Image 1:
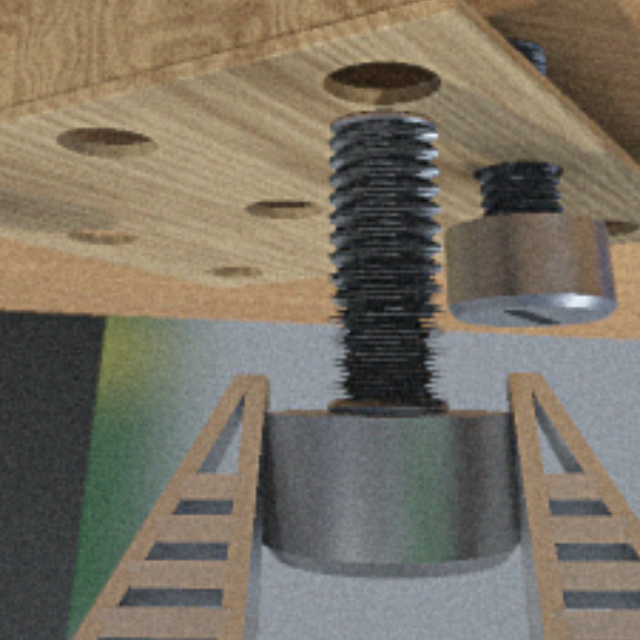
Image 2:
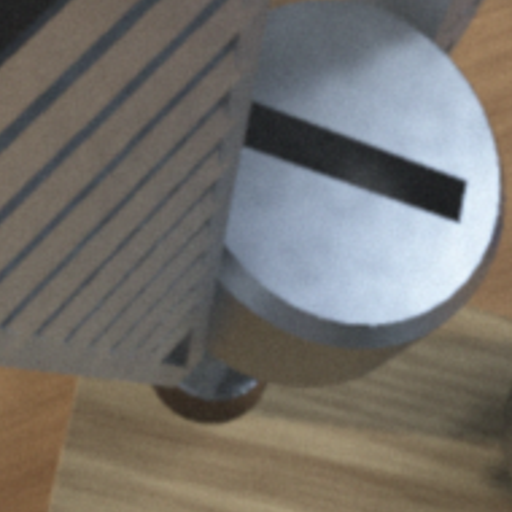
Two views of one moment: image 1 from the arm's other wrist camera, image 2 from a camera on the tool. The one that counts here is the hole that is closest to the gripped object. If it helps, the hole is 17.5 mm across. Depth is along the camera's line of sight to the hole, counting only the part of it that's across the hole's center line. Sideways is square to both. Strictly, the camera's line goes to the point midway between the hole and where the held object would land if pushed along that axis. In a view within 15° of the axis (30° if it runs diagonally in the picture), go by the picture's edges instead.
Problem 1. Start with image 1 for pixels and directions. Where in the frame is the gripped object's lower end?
[382, 123]

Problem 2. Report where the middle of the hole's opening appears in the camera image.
[382, 84]

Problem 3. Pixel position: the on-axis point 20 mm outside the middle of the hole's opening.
[385, 222]

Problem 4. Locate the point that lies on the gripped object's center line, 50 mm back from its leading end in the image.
[390, 538]

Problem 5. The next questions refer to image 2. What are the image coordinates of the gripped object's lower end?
[210, 343]

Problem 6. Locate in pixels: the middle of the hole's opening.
[208, 363]

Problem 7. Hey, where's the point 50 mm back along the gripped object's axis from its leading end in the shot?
[345, 170]

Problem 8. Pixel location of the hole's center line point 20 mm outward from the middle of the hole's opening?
[236, 309]

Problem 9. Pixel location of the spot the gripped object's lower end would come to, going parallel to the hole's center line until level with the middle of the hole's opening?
[202, 359]

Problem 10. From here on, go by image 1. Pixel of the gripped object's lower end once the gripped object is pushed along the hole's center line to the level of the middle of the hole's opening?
[381, 82]

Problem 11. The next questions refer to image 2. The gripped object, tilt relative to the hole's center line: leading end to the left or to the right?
left

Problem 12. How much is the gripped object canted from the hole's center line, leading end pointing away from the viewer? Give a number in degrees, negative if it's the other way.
1

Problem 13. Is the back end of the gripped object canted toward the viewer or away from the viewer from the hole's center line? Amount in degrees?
toward, 1°
